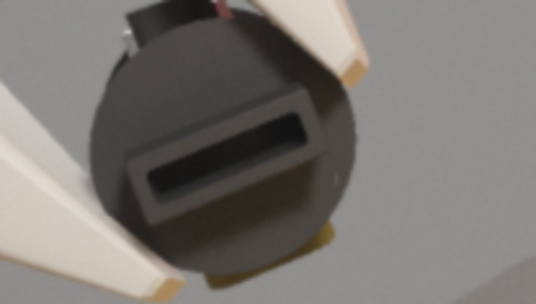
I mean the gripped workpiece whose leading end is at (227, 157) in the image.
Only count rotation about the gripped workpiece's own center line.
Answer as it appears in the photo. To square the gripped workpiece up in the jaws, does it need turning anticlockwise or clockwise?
anticlockwise
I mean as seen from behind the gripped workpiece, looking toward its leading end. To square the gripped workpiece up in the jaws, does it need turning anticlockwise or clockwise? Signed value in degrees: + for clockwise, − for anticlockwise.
27
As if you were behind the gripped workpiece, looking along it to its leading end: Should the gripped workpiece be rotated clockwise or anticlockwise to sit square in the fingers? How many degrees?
clockwise, 27°
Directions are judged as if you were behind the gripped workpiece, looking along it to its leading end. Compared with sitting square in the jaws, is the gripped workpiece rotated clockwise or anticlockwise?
anticlockwise
